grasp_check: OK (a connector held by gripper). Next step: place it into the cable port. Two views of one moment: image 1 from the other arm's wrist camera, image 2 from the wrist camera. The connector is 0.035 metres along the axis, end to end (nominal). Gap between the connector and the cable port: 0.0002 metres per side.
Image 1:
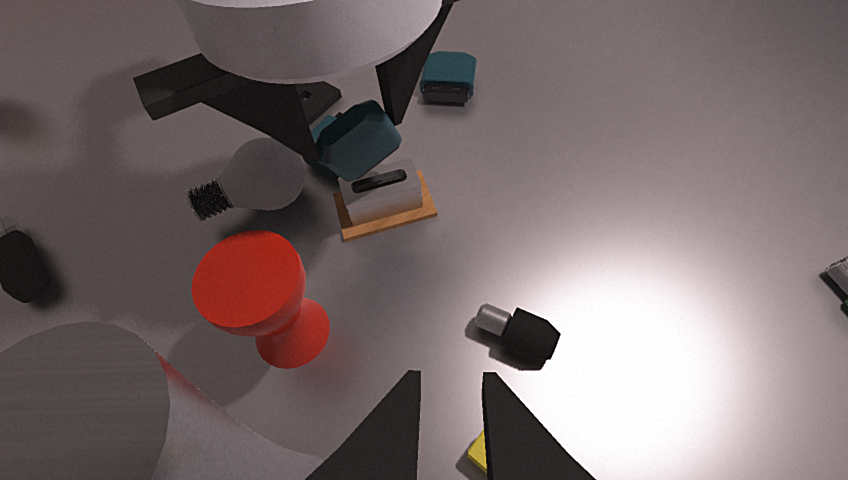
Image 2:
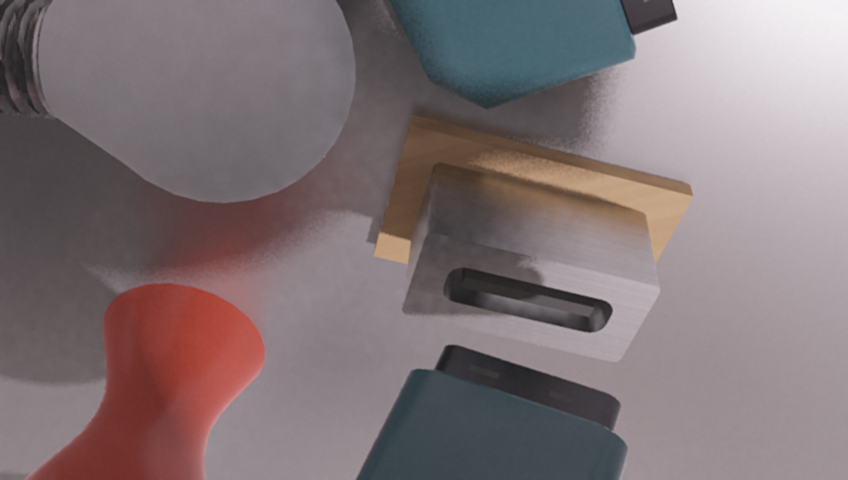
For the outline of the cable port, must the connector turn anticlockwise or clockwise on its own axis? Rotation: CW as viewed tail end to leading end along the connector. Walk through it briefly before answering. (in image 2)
Across its leading end, its midline runs from (444, 353) to (620, 410)
Matched to the cable port, that would run from (445, 340) to (615, 421)
So it's rolled about 15° anticlockwise
Answer: clockwise
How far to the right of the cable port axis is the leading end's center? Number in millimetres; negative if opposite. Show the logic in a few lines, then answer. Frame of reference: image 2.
Leading end at (529, 380), cable port at (527, 301)
Gap along the axis ≈ 16.4 mm
Pushed straight in, it lands at (528, 300)
Its miss has a component of 0.1 px to the right
Scale that way ≈ 6.42 px/mm
Offset = 0.1 / 6.42 = 0.0 mm
Answer: 0.0
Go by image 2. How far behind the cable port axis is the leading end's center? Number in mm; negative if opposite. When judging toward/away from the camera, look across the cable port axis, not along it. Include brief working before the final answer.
Image 2: leading end at (529, 380), cable port at (527, 301)
Image 1: leading end at (374, 158), cable port at (379, 181)
Let g be the gap along the axis, d the offset away from image 2's camera, and s the offset to the right in image 2
s ≈ 0.0 mm
In image 2 it looks 11.4 mm out along the axis: 0.69 g + 0.72 d = 11.4
In image 1 it looks 10.3 mm out along the axis: 0.62 g - 0.72 d + 0.31 s = 10.3
Solving: g = 16.6 mm, d = 0.0 mm
Answer: 0.0
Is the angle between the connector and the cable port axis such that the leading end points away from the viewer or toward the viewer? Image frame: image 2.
toward
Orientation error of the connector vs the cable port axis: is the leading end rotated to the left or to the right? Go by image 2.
right
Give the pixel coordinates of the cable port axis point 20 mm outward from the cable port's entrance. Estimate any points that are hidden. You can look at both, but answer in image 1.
(372, 153)
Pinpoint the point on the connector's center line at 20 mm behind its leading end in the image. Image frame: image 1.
(357, 140)
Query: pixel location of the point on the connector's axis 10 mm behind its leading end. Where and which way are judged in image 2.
(506, 439)
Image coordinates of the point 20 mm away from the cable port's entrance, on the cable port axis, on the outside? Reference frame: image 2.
(530, 400)
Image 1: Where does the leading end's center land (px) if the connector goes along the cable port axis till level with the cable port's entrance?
(379, 181)
